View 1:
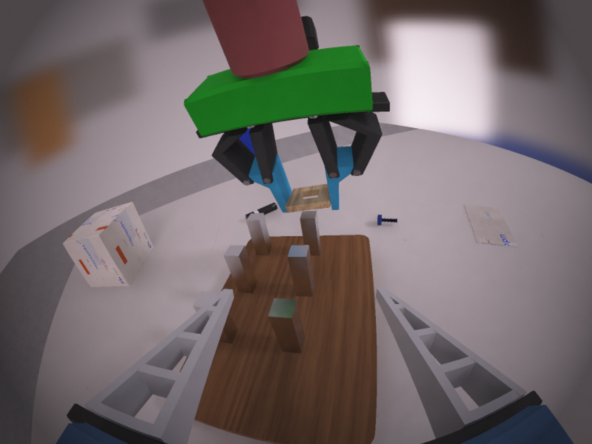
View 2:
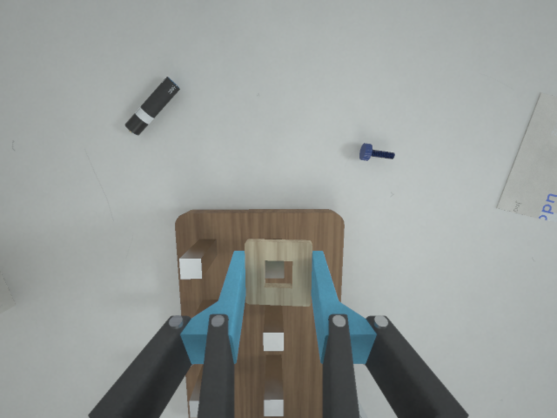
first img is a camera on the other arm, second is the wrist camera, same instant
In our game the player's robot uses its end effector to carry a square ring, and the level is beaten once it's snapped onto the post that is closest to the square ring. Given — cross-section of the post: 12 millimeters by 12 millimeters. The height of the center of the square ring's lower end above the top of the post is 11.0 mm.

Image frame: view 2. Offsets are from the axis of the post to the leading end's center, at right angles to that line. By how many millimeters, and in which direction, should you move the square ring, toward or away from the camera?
3.5 mm away from the camera
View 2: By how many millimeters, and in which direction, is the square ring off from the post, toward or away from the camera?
3.5 mm toward the camera
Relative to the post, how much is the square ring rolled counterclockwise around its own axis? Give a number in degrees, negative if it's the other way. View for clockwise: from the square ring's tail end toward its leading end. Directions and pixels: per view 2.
0
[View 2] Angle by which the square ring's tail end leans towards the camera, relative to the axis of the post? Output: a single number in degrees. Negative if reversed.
0
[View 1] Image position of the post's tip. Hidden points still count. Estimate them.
(308, 214)
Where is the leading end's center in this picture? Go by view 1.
(310, 200)
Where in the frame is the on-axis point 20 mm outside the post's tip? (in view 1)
(305, 191)
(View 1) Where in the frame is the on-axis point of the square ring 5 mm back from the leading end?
(309, 194)
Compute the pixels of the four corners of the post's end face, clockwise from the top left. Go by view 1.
(302, 211), (316, 210), (315, 218), (299, 218)
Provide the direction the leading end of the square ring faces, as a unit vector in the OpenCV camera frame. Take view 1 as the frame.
[0.24, 0.84, 0.49]
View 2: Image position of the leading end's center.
(278, 270)
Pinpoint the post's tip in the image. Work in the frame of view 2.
(273, 268)
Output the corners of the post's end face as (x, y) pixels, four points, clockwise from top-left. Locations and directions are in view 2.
(262, 258), (284, 257), (283, 278), (262, 278)
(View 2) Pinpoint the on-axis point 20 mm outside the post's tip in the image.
(273, 284)
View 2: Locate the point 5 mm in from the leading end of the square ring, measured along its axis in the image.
(278, 274)
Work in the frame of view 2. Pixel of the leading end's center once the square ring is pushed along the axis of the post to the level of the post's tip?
(278, 262)
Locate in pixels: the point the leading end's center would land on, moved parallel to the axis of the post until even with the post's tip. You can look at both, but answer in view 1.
(312, 212)
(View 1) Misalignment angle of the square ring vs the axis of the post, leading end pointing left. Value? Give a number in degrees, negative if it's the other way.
-5
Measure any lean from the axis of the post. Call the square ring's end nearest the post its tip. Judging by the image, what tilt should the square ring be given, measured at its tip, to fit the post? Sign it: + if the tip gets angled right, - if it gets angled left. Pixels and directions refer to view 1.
-5°
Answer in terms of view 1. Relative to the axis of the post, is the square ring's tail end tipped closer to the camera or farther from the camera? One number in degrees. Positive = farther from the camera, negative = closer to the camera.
1
